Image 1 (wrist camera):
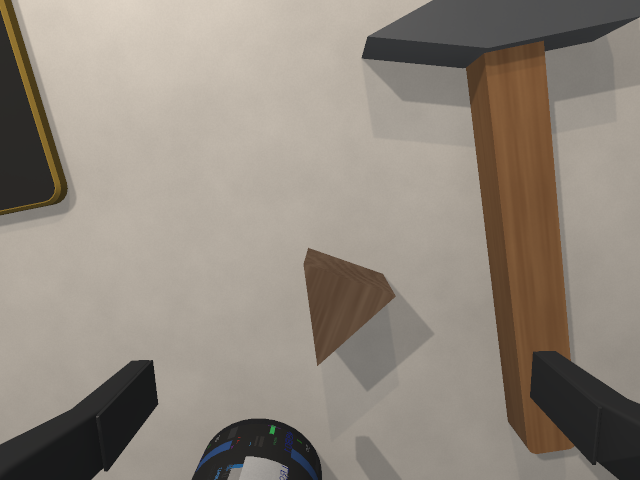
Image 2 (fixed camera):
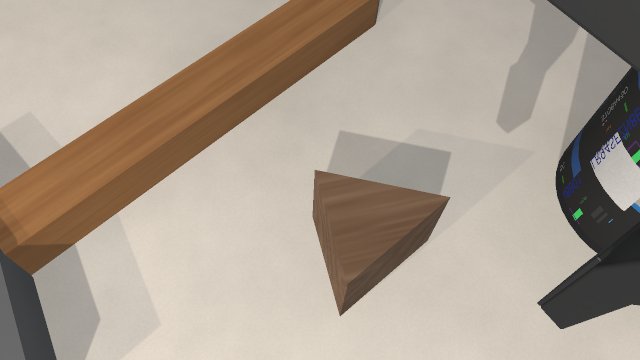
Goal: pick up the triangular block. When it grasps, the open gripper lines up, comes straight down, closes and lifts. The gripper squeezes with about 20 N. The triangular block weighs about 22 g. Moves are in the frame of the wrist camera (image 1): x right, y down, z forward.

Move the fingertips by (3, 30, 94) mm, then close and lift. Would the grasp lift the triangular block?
No

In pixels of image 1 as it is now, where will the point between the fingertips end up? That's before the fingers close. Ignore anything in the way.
(336, 368)

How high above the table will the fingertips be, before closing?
13 mm
